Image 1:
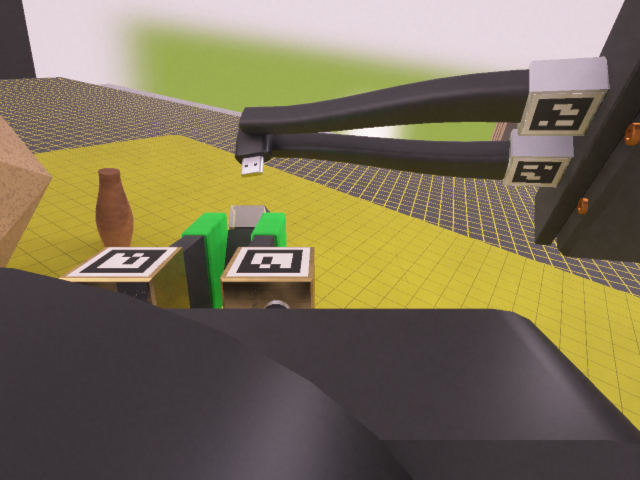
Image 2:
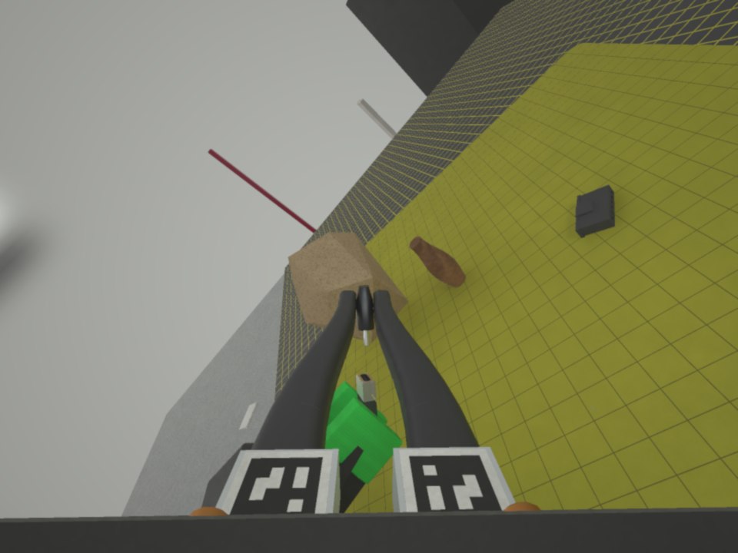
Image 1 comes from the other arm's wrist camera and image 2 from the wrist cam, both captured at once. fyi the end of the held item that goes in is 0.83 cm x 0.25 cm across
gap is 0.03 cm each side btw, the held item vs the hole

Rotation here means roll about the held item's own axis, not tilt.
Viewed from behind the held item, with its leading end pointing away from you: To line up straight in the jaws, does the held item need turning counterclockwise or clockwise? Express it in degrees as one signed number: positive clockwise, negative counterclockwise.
0
